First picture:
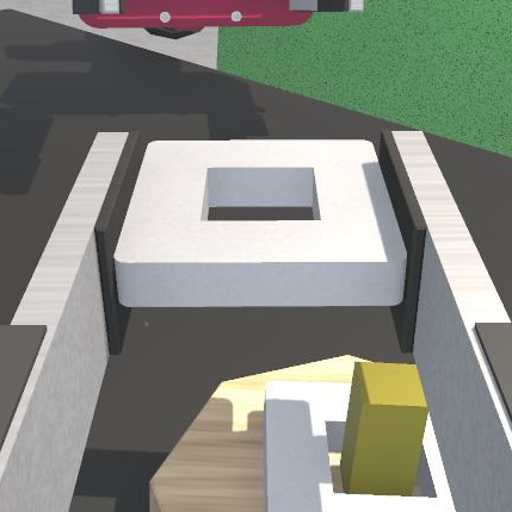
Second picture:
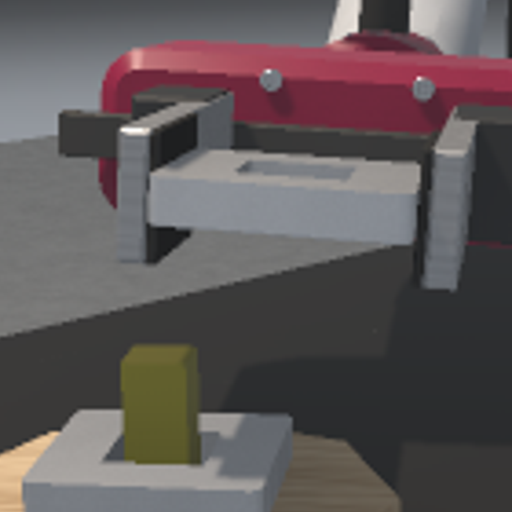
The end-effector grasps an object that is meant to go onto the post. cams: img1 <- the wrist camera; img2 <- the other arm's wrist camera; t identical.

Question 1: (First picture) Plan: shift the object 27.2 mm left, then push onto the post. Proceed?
No. That move goes the wrong way. Tilt the object's tail end 4° right and 4° away from the camera, pivoting on its lower end. Shift the object 27.2 mm right. Then push it straight on.
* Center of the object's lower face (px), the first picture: (260, 233)
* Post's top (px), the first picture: (390, 383)
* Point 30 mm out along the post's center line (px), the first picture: (414, 245)
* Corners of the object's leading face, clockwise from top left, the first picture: (151, 177), (368, 176), (405, 307), (116, 308)
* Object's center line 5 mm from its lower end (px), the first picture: (260, 209)
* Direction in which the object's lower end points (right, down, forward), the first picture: [0.00, 0.89, 0.46]
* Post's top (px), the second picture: (159, 354)
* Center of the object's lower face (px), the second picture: (293, 216)
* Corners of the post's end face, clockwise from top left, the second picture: (134, 345), (197, 346), (185, 364), (120, 362)
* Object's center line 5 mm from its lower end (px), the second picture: (295, 188)
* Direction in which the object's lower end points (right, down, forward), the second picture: [-0.05, 0.97, 0.23]
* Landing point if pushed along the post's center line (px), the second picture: (295, 365)
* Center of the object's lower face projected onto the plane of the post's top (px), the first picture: (251, 358)

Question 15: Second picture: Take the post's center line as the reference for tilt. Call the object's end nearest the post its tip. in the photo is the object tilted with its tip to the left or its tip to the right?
left

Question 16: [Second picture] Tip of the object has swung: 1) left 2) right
1
